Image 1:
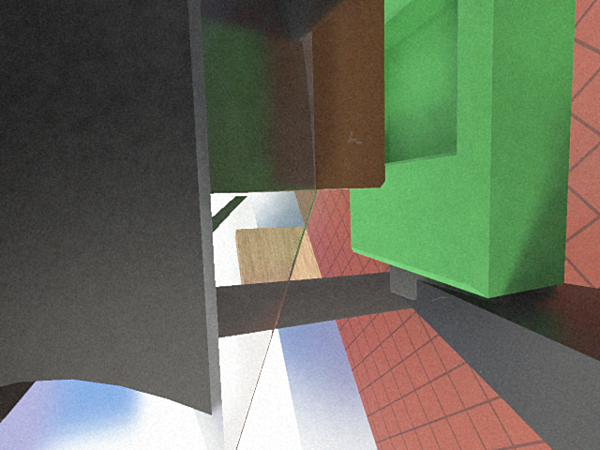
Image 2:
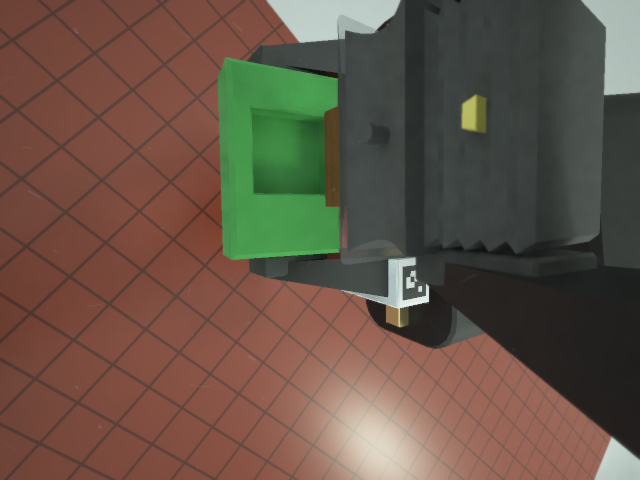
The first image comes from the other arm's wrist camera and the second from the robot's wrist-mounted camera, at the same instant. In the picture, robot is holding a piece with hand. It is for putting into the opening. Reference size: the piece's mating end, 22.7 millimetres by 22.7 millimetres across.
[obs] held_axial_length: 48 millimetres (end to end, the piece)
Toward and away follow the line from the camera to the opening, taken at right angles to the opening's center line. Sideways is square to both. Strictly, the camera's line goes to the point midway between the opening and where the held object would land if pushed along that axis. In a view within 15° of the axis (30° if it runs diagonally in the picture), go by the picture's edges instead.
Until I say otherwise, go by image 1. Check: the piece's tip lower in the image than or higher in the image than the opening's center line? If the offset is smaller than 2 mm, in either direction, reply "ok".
ok
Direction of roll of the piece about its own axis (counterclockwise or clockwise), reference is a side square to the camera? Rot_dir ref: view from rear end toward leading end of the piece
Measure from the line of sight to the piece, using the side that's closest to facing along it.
Counterclockwise
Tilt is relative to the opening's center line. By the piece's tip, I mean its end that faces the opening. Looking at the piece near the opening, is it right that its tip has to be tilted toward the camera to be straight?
Yes
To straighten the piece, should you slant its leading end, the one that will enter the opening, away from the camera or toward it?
toward
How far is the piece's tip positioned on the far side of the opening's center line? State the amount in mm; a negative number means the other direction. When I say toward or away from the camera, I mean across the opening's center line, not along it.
-12
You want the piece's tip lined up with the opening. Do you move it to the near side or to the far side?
Far side
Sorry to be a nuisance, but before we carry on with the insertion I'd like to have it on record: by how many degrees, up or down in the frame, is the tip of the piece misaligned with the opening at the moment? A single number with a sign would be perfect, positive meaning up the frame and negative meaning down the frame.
-4.0°
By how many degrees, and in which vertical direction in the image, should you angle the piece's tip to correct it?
4.0° up
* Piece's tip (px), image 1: [316, 91]
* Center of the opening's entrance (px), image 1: [397, 87]
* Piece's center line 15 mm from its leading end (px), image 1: [178, 69]
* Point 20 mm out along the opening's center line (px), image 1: [281, 77]
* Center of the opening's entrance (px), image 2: [292, 153]
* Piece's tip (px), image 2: [357, 164]
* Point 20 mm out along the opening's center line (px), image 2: [321, 139]
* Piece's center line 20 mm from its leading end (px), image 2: [420, 151]
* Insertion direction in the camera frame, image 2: [-0.43, -0.05, 0.90]
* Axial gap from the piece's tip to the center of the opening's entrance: 19 mm
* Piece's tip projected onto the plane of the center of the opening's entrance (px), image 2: [325, 172]
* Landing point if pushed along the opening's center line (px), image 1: [446, 101]
